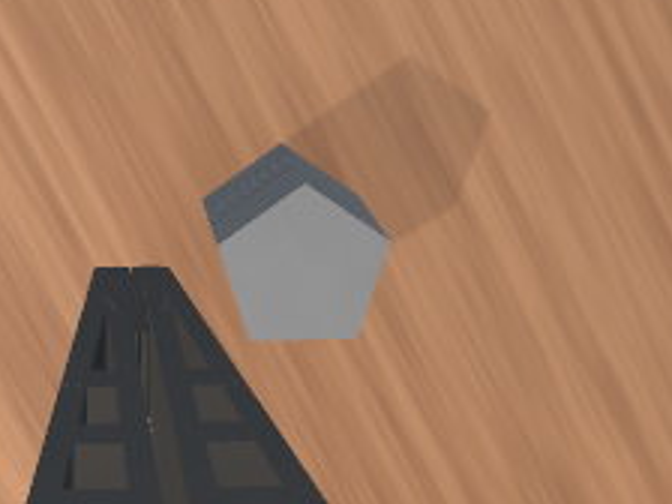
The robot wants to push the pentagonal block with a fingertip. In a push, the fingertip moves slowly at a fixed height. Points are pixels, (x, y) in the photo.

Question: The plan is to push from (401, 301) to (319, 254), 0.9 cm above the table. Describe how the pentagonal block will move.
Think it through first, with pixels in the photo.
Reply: In the photo, it goes mostly left.
The center of mass is at (291, 245). Projected to the push's height, it's at (286, 234).
The push's line passes through the center of mass.
Pushing left, through the center of mass, slides it with almost no turn.
Answer: It slides along with almost no turn.
